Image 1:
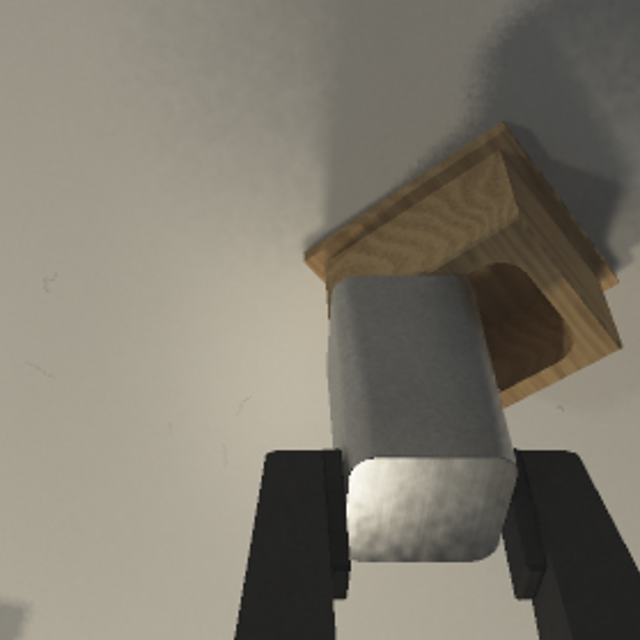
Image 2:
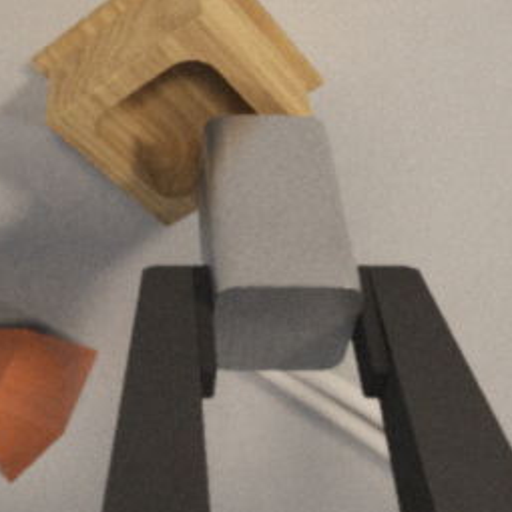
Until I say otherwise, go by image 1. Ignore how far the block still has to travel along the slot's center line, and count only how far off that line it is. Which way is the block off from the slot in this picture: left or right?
left
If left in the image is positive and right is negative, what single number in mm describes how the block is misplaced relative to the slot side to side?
+9.7 mm
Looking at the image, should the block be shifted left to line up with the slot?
No
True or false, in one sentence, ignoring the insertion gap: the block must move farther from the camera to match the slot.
True, it must move farther from the camera.
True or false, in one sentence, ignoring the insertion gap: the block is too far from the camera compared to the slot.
False, it is not too far from the camera.
